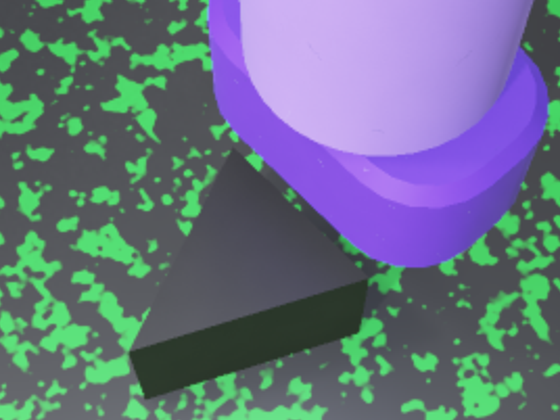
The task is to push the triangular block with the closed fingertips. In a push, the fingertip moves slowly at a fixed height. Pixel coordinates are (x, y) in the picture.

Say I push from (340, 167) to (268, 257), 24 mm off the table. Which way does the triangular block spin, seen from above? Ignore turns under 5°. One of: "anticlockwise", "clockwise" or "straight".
straight

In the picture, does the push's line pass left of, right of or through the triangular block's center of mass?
Through it

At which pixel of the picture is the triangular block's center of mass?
(246, 286)

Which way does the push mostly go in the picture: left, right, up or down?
down
